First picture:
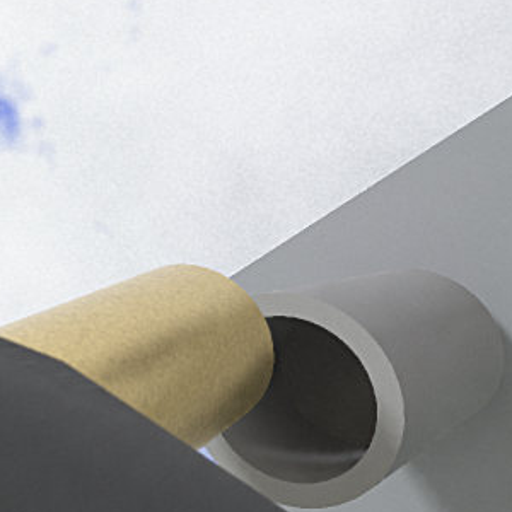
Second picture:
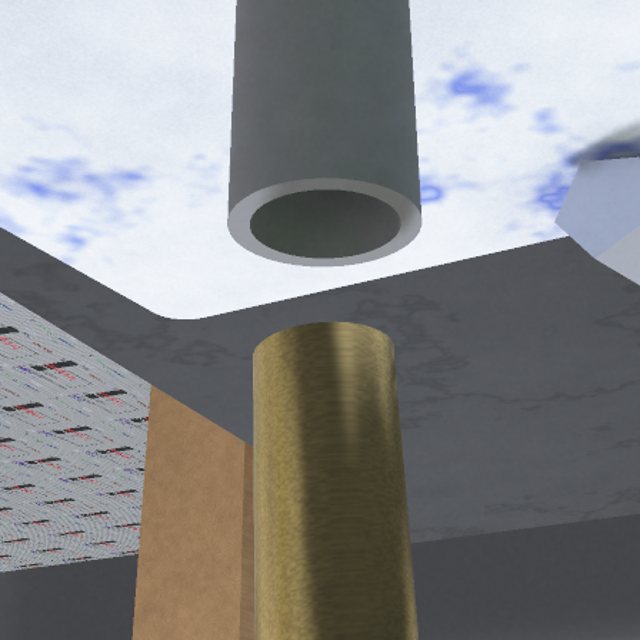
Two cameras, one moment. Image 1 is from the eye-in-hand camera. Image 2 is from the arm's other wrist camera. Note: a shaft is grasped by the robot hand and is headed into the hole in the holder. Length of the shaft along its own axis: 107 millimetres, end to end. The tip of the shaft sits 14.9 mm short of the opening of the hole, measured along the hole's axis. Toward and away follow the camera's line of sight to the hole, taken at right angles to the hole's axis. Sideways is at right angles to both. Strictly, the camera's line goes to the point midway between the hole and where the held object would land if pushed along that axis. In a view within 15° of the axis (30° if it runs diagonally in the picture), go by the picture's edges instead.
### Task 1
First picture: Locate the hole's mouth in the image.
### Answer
(288, 398)
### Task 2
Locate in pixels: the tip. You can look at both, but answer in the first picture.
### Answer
(189, 344)
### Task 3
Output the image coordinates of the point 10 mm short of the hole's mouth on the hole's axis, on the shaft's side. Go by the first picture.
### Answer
(261, 409)
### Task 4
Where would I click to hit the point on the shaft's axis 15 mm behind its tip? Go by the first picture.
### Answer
(143, 370)
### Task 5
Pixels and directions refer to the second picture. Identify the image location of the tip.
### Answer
(324, 354)
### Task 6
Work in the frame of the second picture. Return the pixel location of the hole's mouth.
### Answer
(326, 226)
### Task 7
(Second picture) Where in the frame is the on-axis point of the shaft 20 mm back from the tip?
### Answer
(330, 494)
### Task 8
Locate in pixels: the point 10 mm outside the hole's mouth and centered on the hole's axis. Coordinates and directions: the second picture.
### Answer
(326, 292)
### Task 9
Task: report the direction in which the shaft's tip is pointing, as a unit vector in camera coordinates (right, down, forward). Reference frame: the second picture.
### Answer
[-0.14, -0.83, 0.53]
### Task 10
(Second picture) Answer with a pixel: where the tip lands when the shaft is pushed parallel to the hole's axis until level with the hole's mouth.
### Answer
(323, 257)
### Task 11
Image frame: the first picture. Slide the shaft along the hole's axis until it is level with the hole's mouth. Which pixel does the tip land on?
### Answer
(233, 333)
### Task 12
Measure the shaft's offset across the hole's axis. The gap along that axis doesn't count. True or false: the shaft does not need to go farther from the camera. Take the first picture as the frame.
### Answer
True
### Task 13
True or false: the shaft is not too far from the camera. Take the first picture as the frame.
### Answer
False
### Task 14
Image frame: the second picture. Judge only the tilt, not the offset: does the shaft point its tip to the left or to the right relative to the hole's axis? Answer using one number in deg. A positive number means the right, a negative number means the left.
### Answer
-2
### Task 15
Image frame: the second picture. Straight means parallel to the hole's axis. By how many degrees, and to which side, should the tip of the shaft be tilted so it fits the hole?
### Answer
2° to the right
